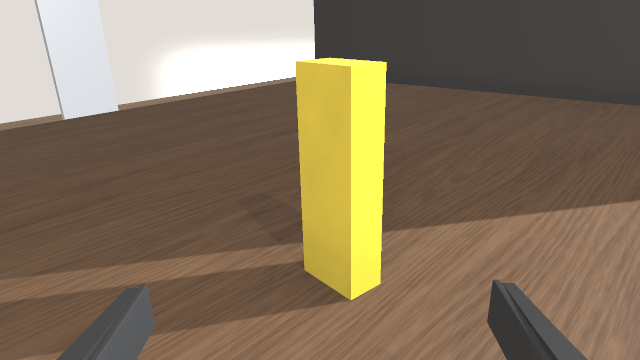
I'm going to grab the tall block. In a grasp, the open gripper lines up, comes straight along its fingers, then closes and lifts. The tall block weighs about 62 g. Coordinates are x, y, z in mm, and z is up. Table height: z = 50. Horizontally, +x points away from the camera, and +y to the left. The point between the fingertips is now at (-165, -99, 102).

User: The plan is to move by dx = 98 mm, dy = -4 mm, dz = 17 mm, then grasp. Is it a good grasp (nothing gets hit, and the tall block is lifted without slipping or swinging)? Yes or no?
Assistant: Yes

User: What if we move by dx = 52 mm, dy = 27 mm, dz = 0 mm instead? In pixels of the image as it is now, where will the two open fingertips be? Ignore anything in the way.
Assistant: (130, 220) and (364, 217)

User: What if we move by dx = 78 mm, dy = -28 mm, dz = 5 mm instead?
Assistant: (282, 180) and (488, 176)
